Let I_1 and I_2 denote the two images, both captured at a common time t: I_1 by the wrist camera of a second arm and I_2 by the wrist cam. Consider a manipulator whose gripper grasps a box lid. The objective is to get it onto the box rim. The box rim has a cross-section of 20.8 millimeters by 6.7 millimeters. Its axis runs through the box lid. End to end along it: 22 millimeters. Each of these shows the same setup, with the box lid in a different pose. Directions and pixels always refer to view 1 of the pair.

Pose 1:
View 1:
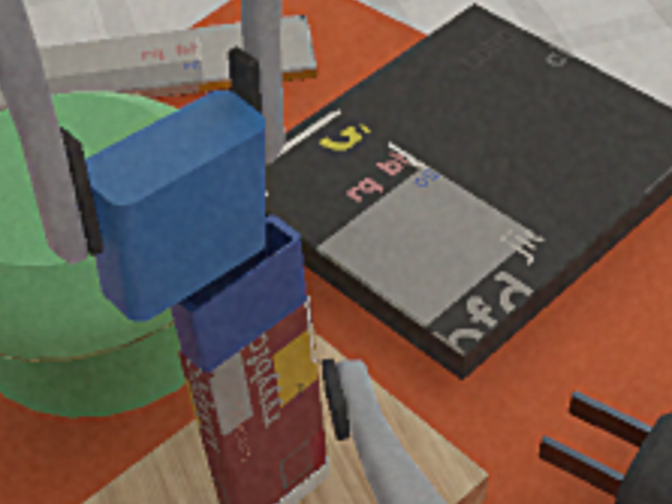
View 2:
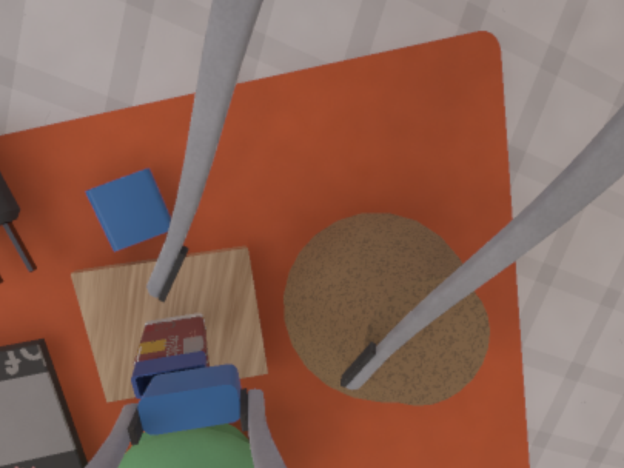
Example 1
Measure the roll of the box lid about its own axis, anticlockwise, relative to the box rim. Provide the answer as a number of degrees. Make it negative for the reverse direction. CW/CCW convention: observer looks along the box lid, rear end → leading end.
0

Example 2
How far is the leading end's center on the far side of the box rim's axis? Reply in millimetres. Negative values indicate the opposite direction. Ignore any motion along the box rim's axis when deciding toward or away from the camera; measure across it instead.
-2.4

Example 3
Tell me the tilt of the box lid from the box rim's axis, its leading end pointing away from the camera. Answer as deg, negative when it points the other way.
2

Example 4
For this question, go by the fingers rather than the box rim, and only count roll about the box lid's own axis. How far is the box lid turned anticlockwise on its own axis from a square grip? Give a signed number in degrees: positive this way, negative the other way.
2

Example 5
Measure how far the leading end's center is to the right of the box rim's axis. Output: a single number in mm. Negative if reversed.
-6.8

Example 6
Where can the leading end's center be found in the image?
(185, 265)

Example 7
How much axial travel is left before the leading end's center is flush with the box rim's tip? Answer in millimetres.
3.8 mm

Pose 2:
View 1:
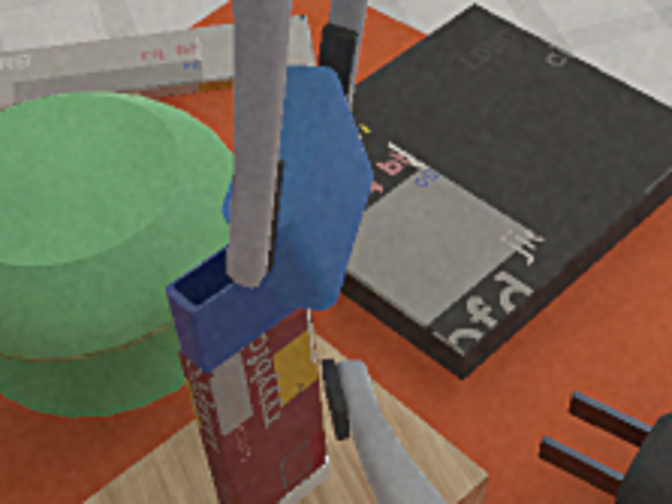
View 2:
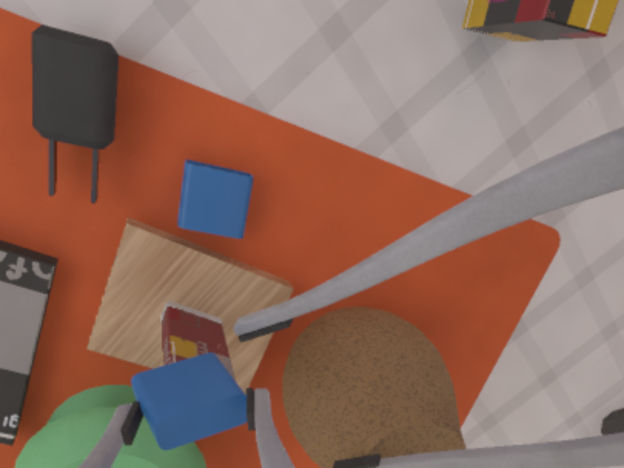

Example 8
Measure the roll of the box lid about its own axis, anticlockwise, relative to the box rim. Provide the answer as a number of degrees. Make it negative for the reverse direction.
29

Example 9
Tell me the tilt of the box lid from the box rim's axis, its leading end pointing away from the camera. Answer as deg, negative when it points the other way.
11

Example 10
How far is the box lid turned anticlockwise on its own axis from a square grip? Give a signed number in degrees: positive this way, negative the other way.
-2

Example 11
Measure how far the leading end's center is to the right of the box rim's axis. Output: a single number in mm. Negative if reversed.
13.3

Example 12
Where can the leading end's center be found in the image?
(324, 234)

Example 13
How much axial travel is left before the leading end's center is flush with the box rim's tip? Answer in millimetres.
3.5 mm

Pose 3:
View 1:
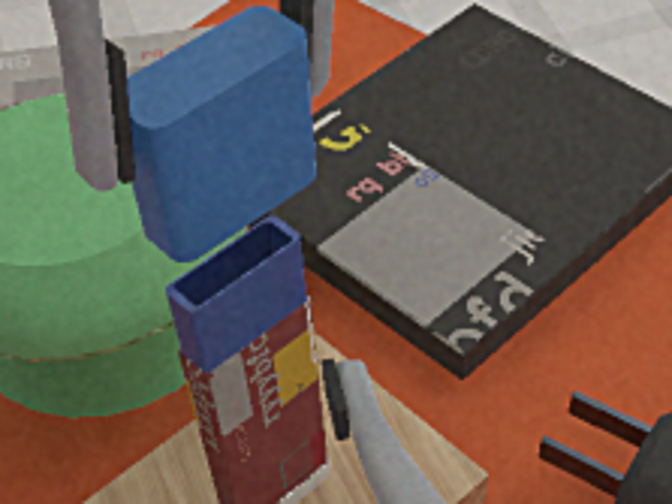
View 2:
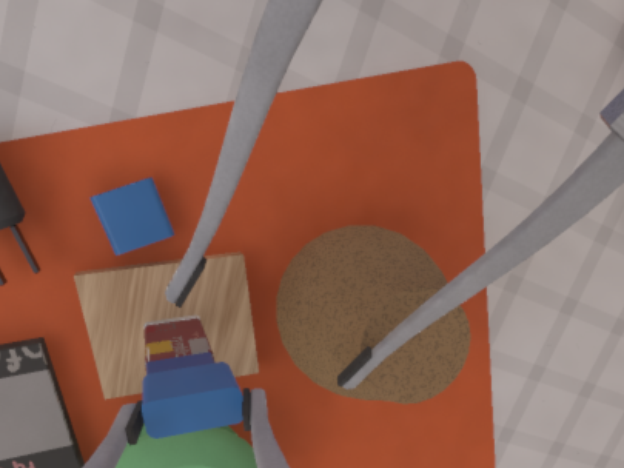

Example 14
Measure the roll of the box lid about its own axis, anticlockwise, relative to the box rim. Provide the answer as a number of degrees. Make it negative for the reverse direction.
0

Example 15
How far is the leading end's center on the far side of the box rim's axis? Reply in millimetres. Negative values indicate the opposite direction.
-4.2

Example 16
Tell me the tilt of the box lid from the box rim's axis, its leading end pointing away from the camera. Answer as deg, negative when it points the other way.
0

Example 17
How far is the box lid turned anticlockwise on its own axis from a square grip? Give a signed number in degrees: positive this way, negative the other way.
0

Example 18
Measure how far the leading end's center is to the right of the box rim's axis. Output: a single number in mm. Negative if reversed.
1.2

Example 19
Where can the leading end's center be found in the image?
(232, 202)

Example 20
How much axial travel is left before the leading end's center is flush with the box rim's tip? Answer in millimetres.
15.4 mm

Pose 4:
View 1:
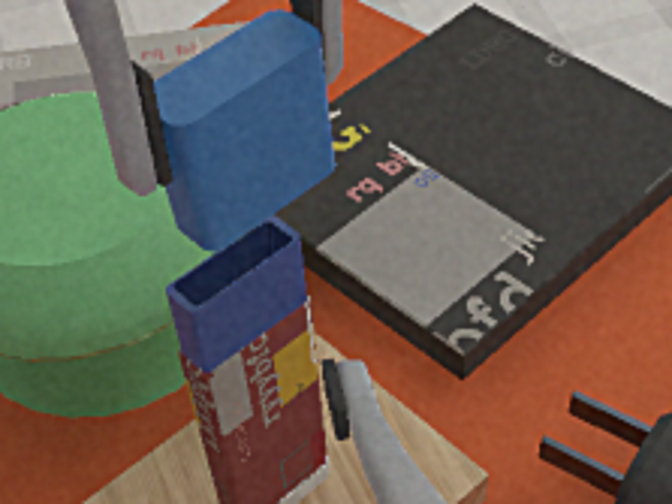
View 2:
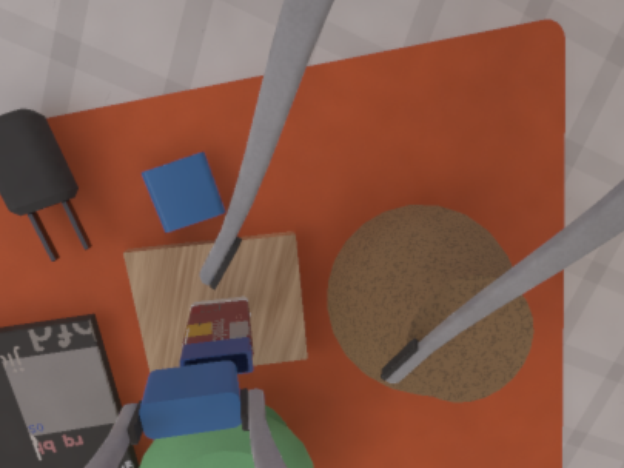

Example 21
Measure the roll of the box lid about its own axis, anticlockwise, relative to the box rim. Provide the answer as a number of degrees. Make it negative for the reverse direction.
0

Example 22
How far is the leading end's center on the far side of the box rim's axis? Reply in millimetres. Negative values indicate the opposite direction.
3.6

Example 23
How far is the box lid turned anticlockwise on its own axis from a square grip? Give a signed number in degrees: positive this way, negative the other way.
0

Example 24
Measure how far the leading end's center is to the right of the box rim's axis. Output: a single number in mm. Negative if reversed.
4.8

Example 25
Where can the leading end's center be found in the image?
(256, 194)

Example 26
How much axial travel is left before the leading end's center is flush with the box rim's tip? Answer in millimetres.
8.8 mm

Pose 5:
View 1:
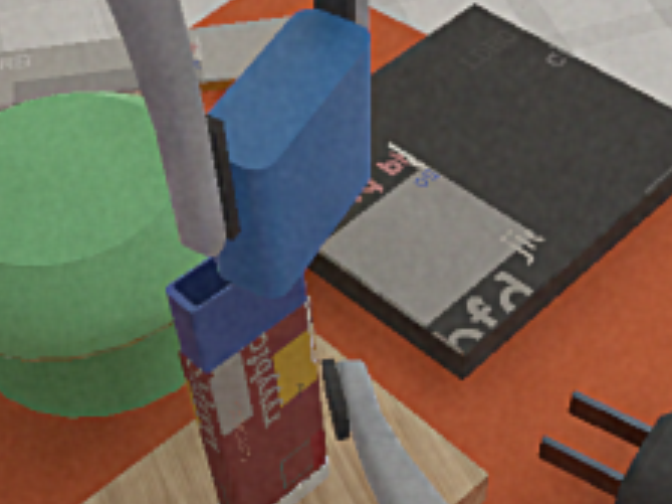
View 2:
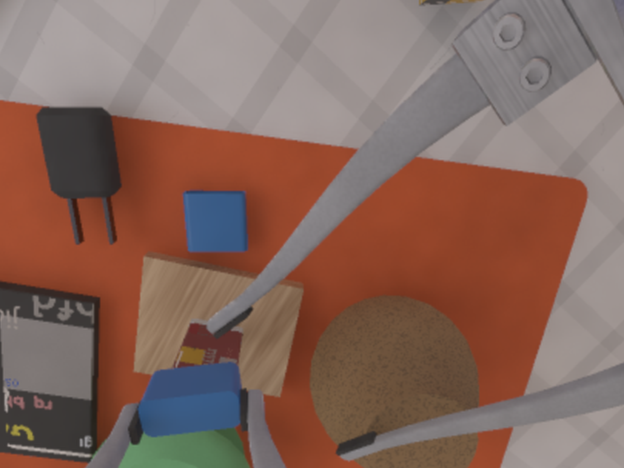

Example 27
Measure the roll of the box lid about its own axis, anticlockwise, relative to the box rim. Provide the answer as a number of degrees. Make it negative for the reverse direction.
17

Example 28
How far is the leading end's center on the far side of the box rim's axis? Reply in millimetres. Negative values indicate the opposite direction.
-13.7

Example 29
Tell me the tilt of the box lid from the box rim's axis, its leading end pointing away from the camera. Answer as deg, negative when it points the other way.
5

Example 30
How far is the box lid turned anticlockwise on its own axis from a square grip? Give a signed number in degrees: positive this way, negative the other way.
0

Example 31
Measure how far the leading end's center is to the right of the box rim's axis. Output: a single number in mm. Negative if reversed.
9.0

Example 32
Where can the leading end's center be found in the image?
(296, 221)

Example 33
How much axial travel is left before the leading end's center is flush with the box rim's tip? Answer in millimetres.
19.9 mm
